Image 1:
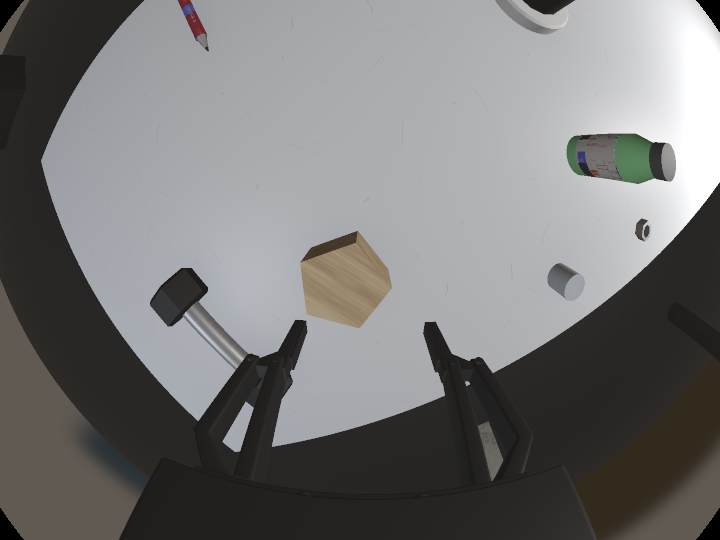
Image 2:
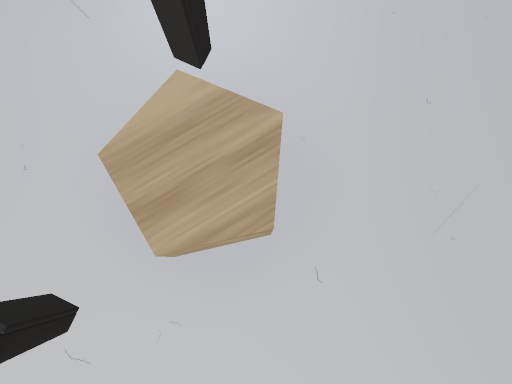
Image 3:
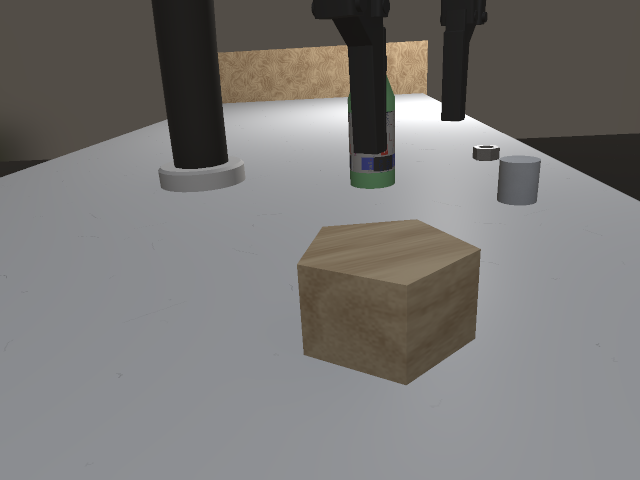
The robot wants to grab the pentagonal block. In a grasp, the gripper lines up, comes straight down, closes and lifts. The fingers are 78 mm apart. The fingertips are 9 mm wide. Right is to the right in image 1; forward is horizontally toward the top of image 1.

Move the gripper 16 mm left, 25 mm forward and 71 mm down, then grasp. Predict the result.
It's held firmly, and lifts cleanly.

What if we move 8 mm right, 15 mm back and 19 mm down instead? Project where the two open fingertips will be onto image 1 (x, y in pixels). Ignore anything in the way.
[324, 330] and [427, 331]

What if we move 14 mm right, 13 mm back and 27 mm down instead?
[333, 321] and [433, 322]

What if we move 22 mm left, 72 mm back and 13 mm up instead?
[287, 407] and [386, 413]

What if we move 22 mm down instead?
[313, 309] and [418, 311]

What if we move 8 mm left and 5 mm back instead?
[295, 331] and [411, 333]

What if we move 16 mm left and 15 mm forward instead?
[281, 305] and [402, 308]

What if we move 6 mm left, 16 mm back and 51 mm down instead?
[313, 309] and [404, 311]

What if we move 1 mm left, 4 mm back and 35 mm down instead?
[314, 306] and [413, 307]
